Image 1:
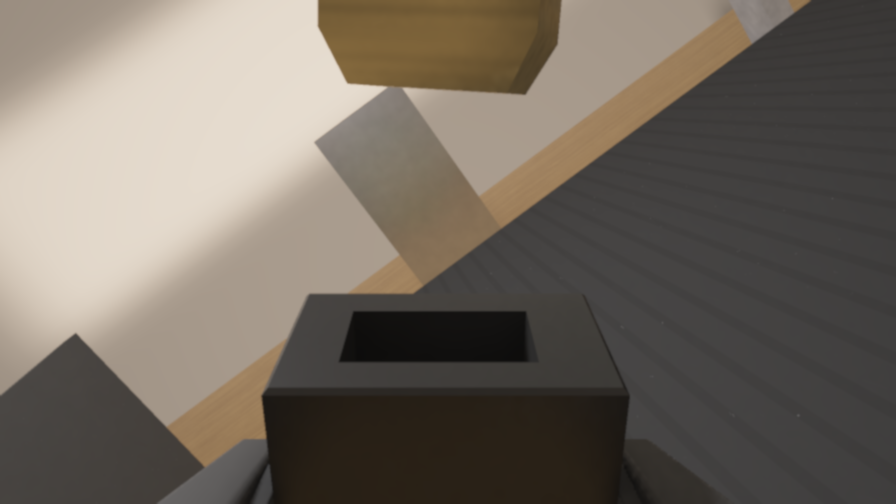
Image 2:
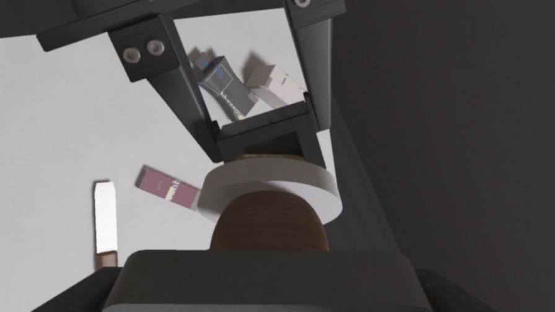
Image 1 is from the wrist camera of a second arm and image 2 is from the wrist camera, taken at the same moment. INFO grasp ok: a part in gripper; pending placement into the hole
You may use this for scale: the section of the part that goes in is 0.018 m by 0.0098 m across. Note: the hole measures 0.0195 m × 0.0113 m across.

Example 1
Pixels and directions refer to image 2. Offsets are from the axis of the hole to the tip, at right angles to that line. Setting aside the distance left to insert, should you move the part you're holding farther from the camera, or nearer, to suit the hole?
Farther

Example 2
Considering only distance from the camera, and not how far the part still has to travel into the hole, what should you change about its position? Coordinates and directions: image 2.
Move it farther from the camera

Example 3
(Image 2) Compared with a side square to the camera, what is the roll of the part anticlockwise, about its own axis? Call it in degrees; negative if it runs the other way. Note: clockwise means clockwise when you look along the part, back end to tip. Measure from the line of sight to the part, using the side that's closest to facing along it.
0.0

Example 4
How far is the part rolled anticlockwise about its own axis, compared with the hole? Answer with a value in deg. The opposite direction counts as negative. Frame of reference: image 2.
-18.2

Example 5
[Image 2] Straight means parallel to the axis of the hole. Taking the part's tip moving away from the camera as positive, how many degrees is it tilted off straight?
-8.8°

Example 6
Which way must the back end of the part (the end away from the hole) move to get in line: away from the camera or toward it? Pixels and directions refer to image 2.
Toward it

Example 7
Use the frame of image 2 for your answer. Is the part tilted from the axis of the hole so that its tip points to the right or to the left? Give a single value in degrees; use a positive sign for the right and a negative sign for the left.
1.1

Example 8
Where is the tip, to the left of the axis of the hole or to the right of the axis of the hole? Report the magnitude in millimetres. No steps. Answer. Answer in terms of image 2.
left, 1.2 mm

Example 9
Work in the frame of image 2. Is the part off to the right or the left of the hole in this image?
The left
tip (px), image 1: (438, 89)
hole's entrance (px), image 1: (439, 334)
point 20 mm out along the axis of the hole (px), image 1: (438, 146)
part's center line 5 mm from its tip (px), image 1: (442, 28)
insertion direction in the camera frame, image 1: [0.00, 0.93, 0.37]
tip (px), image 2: (270, 166)
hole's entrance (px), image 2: (273, 154)
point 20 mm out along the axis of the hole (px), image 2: (274, 173)
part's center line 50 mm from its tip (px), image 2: (268, 296)
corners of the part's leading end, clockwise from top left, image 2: (245, 154), (294, 154), (293, 178), (246, 177)
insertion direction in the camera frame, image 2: [-0.02, -0.29, 0.96]
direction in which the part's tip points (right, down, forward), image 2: [-0.01, -0.43, 0.90]
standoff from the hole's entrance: 25.8 mm
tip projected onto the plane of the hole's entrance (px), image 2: (269, 143)
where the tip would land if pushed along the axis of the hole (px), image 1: (439, 355)

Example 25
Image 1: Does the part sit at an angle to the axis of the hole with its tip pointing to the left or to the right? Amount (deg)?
left, 3.5 degrees

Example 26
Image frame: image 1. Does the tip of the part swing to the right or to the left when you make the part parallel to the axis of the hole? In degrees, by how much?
right, 3.5 degrees

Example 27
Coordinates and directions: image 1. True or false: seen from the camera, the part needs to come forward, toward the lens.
False

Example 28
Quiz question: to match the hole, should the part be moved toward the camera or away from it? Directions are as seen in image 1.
Away from it

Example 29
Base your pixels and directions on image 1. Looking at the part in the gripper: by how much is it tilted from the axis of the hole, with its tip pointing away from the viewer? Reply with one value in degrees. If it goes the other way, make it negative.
-8.2
